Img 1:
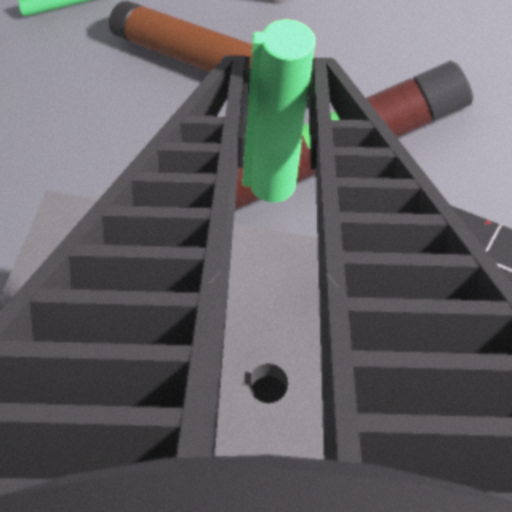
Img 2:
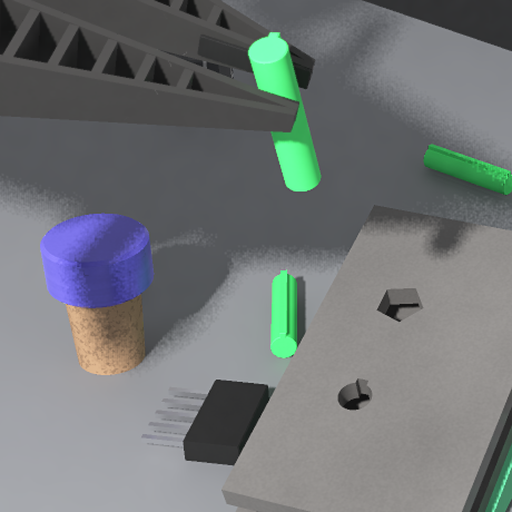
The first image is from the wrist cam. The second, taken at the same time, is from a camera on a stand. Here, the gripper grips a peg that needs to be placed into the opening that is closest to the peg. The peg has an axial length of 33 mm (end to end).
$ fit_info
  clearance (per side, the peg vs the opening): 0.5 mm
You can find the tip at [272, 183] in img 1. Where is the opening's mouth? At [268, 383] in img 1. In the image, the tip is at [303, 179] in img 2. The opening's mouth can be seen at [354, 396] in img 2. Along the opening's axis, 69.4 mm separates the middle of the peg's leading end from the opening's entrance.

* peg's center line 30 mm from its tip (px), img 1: [286, 55]
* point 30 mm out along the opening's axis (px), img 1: [270, 309]
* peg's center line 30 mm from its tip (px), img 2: [272, 63]
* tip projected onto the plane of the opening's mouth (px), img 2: [354, 396]
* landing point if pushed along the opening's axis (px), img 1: [268, 383]
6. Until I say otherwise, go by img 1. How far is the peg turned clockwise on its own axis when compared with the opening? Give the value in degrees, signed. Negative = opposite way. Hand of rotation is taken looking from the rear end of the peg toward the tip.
-9
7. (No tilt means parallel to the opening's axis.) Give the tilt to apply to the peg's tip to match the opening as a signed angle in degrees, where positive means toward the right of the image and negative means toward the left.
+3°
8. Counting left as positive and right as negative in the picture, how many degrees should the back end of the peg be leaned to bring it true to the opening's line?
3°
